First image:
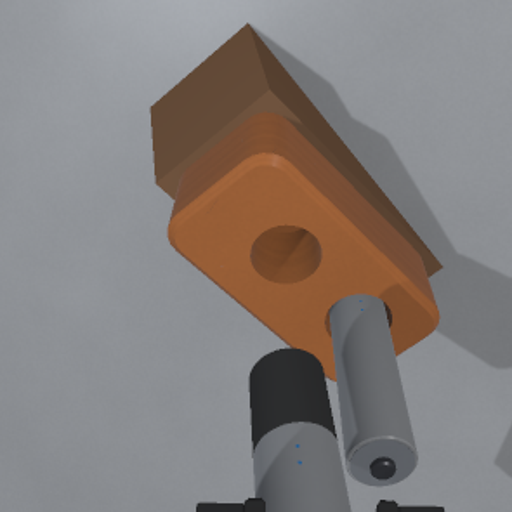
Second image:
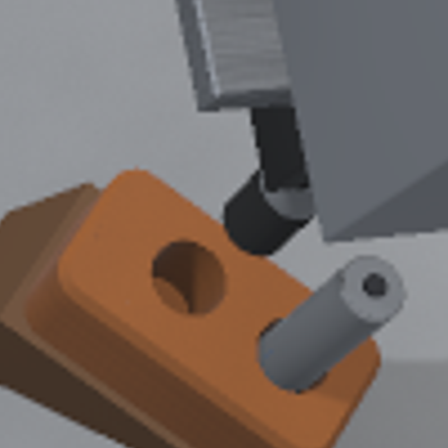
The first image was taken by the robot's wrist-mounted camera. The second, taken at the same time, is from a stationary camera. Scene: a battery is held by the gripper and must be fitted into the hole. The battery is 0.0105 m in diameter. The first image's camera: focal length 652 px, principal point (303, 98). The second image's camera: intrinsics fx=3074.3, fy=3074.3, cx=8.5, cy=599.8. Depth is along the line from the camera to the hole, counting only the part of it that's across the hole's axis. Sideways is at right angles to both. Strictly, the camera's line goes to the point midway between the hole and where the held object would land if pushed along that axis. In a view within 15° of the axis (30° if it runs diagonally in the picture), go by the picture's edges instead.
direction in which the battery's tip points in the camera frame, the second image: [-0.37, 0.33, 0.87]
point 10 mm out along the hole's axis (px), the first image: (287, 294)
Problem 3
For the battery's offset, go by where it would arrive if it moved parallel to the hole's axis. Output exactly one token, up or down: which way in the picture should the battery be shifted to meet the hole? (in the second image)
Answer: up
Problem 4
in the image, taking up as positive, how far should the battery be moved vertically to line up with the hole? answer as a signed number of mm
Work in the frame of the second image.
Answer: +1.1 mm
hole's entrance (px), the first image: (286, 255)
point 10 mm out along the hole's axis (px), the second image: (213, 254)
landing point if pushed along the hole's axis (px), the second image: (189, 287)
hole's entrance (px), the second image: (189, 278)
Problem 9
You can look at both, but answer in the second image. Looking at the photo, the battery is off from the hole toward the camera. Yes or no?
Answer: Yes
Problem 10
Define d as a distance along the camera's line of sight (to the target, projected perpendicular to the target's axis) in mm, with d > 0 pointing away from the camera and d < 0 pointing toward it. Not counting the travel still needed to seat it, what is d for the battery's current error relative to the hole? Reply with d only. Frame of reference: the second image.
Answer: -1.1
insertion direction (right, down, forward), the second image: [-0.32, 0.27, 0.91]
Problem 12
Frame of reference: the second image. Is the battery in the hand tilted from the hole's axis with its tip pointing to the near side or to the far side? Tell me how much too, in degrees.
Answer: near side, 5°
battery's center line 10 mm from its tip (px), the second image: (284, 195)
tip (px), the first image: (286, 376)
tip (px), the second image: (253, 225)
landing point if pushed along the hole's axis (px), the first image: (284, 262)
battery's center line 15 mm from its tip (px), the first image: (298, 471)
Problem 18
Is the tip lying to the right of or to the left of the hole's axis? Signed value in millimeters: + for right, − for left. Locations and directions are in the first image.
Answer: -0.4
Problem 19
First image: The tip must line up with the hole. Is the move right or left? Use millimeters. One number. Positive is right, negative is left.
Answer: 0.4
